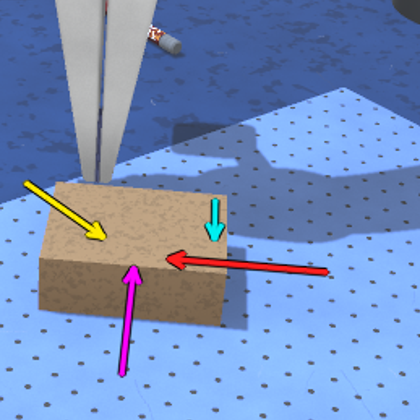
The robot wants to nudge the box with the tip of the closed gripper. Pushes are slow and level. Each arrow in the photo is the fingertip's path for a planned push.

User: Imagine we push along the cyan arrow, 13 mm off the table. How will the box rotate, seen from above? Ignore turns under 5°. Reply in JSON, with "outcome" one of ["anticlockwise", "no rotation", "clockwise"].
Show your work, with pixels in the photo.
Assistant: The push goes from (215, 200) to (214, 238).
In the photo, it goes mostly down.
The center of mass is at (135, 251).
The push's line passes right of the center of mass.
Pushing down, right of the center of mass, turns it clockwise.
Answer: {"outcome": "clockwise"}
